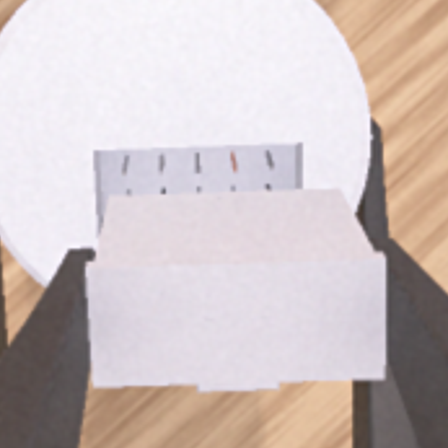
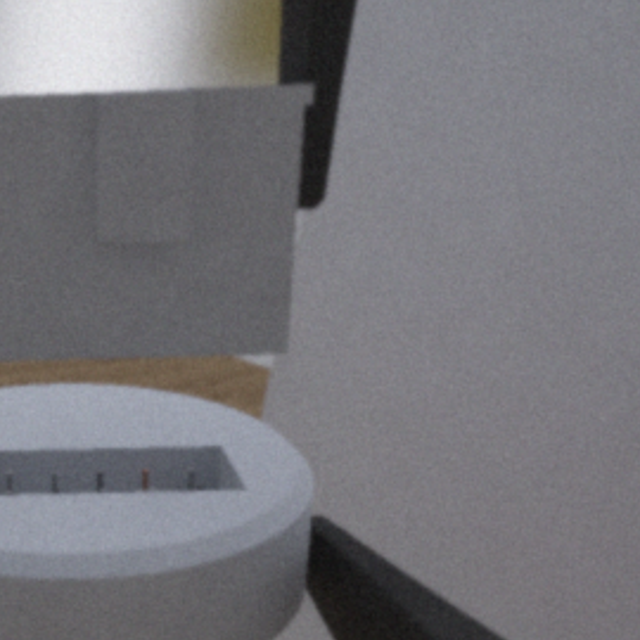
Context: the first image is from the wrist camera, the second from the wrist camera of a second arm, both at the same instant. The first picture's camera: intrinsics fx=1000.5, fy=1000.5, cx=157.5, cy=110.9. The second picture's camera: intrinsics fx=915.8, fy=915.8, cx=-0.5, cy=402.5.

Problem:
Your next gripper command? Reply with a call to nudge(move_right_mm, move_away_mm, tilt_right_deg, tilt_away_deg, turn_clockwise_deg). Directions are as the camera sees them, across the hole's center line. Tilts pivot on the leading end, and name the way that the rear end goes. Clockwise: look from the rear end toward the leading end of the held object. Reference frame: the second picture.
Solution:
nudge(-3.6, 1.6, 0, 0, 0)
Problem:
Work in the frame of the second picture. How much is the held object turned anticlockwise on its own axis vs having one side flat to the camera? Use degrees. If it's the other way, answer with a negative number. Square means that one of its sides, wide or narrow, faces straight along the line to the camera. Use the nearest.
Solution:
7
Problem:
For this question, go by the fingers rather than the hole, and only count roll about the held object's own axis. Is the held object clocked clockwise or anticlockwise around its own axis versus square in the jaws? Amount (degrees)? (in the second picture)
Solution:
0°
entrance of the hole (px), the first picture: (199, 191)
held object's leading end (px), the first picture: (225, 239)
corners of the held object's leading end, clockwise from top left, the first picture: (109, 195), (339, 187), (340, 282), (114, 290)
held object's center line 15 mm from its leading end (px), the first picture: (230, 279)
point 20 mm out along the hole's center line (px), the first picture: (201, 233)
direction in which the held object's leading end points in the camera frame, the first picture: [0.02, -0.22, 0.98]
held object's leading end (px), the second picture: (132, 342)
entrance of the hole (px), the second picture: (101, 469)
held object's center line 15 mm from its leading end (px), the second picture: (134, 216)
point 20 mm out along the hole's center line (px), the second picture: (102, 316)
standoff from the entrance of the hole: 17 mm
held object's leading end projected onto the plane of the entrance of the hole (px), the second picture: (130, 474)
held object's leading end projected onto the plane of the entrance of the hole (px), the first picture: (220, 202)
